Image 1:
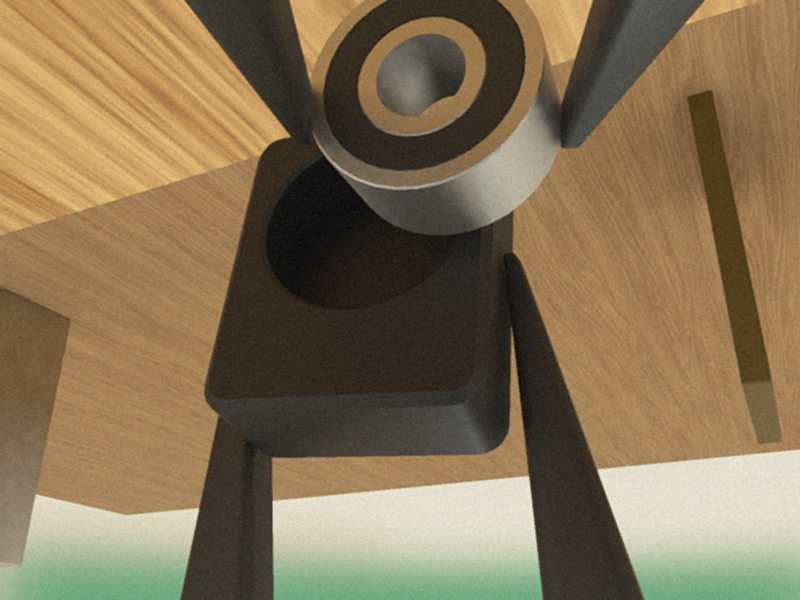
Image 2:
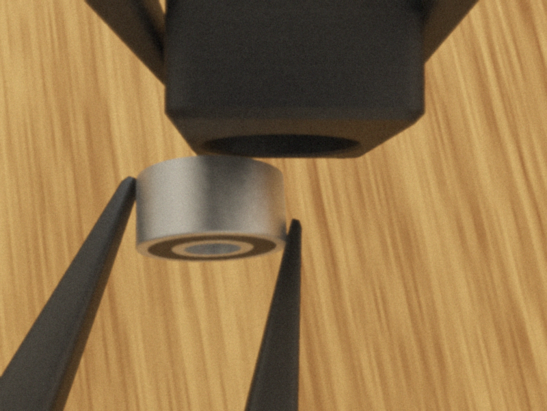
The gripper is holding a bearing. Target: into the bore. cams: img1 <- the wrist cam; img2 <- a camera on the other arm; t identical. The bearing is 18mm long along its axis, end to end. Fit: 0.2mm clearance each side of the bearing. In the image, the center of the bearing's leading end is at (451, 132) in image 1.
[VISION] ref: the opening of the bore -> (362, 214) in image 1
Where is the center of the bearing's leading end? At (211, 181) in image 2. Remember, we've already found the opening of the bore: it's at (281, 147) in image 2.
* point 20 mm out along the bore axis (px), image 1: (324, 140)
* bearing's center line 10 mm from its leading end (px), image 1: (435, 103)
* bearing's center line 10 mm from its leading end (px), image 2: (212, 217)
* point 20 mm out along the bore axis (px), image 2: (281, 226)
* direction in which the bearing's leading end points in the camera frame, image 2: [-0.06, -0.96, 0.27]
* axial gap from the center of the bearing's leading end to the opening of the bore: 0.0078 m
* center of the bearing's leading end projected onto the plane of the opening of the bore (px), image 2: (211, 152)
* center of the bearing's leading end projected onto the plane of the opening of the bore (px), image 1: (461, 161)

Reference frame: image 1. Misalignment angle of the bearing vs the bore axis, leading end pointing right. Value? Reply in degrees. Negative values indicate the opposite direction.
7

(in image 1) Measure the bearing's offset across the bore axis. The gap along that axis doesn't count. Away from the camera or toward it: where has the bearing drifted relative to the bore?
Away from it

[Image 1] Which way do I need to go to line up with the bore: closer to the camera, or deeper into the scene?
Closer to the camera.

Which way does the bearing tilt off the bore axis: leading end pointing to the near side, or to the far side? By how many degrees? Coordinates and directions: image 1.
12 degrees to the far side

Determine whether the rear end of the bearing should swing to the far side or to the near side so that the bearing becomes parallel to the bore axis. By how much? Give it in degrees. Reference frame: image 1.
12 degrees to the far side

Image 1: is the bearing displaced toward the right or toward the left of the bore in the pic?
toward the right

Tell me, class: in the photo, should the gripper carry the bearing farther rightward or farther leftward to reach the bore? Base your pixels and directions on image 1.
It should carry it farther leftward.
